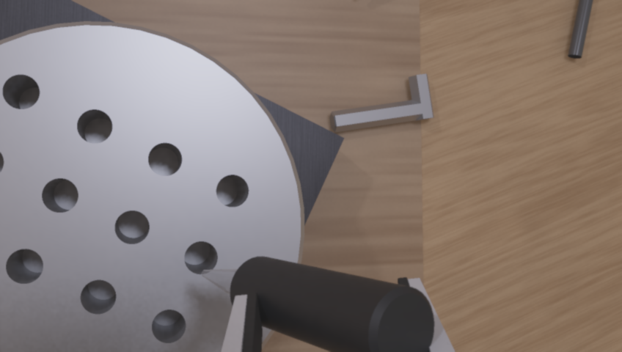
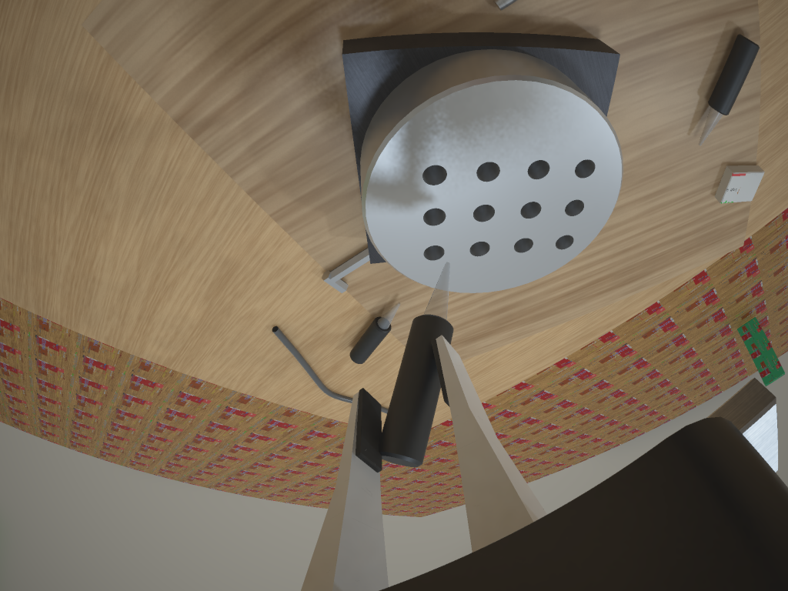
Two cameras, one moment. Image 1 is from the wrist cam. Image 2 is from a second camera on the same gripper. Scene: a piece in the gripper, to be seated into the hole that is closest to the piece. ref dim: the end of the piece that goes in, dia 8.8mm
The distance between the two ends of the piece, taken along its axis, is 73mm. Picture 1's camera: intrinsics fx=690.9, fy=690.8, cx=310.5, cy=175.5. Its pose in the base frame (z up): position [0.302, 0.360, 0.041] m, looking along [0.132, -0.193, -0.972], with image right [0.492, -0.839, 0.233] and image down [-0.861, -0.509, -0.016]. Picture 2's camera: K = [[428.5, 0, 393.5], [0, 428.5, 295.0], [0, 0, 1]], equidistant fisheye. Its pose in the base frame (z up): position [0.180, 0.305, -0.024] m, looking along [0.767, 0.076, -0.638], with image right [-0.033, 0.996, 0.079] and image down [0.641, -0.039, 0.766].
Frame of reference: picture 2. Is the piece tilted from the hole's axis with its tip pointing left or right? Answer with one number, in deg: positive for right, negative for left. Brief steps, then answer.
Tip at [447, 263]
50 mm back along its center line: [416, 391]
If it were straight, that would be at [473, 385]
The difference has a component of 58.4 px left
At about 3.3 px/mm, that's 58.4 / 3.3 = 17.7 mm
Its rear end leans asin(17.7 / 50) = 21° that way, so its tip points right
Answer: 21
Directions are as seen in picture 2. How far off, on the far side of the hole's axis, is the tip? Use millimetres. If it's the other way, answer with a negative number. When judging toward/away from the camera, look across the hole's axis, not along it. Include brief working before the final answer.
Tip at [447, 263], hole at [434, 217]
Gap along the axis ≈ 28.3 mm
Pushed straight in, it lands at [436, 214]
Its miss has a component of 2.4 px toward the camera
Scale that way ≈ 1.83 px/mm
Offset = 2.4 / 1.83 = 1.3 mm
Answer: -1.3
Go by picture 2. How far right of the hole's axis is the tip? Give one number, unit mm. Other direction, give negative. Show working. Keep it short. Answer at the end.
Tip at [447, 263], hole at [434, 217]
Gap along the axis ≈ 28.3 mm
Pushed straight in, it lands at [436, 214]
Its miss has a component of 2.5 px right
Scale that way ≈ 2.42 px/mm
Offset = 2.5 / 2.42 = 1.0 mm
Answer: 1.0
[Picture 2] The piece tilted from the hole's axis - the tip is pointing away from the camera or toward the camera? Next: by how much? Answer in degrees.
toward, 4°
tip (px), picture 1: [204, 273]
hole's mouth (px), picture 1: [201, 257]
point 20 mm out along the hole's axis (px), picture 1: [207, 265]
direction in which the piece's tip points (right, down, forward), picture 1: [-0.57, -0.01, 0.82]
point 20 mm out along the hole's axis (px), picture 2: [442, 250]
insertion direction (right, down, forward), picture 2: [-0.08, -0.77, 0.64]
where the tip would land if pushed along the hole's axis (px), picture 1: [196, 261]
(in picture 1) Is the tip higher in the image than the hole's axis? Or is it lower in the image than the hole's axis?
lower
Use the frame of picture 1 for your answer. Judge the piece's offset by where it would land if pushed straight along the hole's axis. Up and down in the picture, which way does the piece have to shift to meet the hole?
Up
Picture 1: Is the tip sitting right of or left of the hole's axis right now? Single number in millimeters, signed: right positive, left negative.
-1.3
